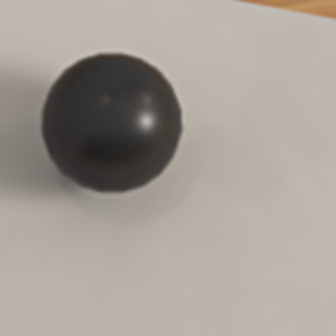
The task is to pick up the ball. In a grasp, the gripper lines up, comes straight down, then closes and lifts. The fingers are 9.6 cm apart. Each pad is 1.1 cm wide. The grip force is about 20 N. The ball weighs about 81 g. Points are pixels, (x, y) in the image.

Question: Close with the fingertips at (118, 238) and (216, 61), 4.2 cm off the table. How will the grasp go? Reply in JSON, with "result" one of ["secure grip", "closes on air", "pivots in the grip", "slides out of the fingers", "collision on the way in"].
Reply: {"result": "slides out of the fingers"}
